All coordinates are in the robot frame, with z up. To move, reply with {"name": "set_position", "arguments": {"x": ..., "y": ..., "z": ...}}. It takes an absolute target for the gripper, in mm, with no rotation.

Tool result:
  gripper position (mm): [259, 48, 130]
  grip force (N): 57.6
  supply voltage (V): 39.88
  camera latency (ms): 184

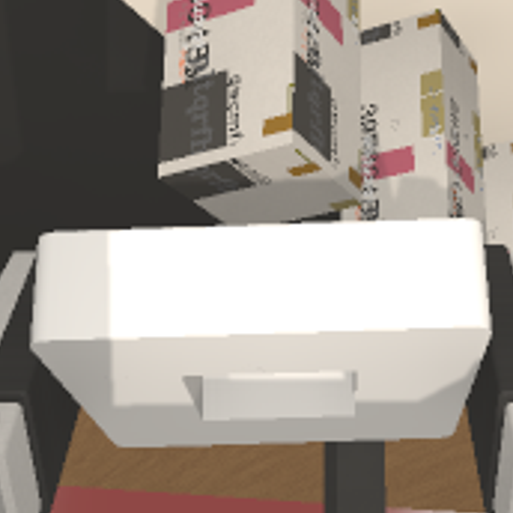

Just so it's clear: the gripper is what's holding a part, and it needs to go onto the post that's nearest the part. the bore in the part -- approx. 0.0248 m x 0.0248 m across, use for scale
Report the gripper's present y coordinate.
48
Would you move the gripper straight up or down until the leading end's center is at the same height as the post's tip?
{"name": "set_position", "arguments": {"x": 259, "y": 48, "z": 112}}
